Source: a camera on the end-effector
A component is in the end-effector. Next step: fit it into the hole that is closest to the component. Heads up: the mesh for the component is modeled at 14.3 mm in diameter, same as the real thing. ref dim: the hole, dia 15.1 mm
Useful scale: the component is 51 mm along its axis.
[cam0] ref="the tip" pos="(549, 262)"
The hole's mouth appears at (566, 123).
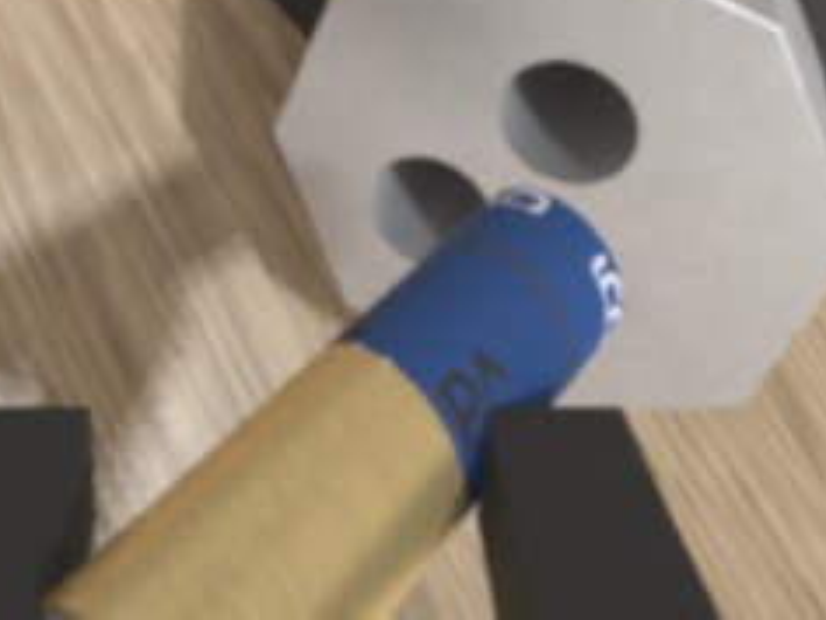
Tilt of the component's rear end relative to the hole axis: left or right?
Left

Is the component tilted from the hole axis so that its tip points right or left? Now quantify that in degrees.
21° right

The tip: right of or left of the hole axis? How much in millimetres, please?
1.0 mm right

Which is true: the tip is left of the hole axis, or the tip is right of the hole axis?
Right

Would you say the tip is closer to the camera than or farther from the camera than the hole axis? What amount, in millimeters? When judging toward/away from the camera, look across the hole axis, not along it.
0.4 mm farther

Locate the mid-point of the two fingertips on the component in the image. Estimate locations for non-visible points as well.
(286, 465)

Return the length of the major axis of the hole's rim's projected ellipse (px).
147

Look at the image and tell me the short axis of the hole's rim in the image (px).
119

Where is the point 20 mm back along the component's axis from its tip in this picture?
(420, 399)

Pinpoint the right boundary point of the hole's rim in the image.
(638, 143)

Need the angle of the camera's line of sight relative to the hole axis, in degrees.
32

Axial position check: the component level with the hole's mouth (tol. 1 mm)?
No

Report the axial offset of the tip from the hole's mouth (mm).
22.1

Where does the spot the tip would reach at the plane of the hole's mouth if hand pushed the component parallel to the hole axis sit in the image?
(575, 128)
